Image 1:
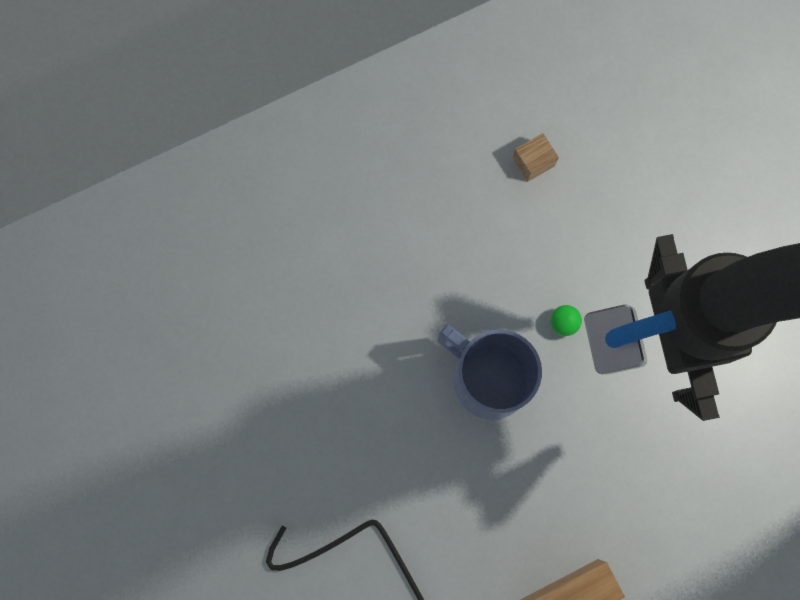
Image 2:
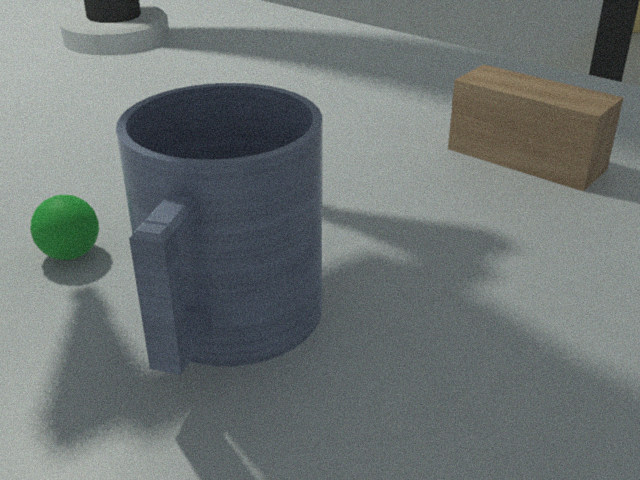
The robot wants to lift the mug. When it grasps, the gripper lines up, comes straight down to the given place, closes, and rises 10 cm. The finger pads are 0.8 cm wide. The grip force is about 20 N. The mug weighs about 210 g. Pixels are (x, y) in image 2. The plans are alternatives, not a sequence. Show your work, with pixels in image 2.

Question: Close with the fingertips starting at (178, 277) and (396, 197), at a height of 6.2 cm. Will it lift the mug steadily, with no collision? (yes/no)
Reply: Way in: a finger hits the mug at (160, 236).
Answer: no

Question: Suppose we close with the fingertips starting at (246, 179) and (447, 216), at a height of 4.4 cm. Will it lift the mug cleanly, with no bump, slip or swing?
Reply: Way in: a finger hits the mug at (223, 84).
Answer: No.

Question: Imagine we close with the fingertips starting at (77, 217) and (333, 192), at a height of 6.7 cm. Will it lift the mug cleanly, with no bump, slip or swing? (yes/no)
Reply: Way in: clear.
The fingers overlap it by 2.1 cm from their tips.
Width at the pads: 5.7 cm
Once gripped, the pads press on it head-on.
Weight: about 210 g
Center of mass: (223, 241), 2.2 cm horizontally from the middle of where it's gripped
The pads can hold that.
Answer: yes

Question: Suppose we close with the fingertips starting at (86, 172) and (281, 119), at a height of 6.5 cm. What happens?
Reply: Way in: clear.
The fingers overlap it by 2.3 cm from their tips.
They meet a corner or a slope.
That's too steep for friction to hold.
Answer: It slips out as the fingers close.

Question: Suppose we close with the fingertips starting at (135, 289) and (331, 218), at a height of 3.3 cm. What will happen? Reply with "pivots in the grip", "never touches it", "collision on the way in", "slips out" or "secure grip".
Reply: Way in: clear.
The fingers overlap it by 5.5 cm from their tips.
Width at the pads: 7.4 cm
Once gripped, the pads press on it about 10° from head-on.
Weight: about 210 g
Center of mass: (223, 241), 0.7 cm horizontally from the middle of where it's gripped
The pads can hold that.
Answer: secure grip

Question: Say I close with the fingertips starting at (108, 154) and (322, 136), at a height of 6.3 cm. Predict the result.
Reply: Way in: clear.
The fingers overlap it by 2.5 cm from their tips.
They meet a corner or a slope.
That's too steep for friction to hold.
Answer: It slips out as the fingers close.
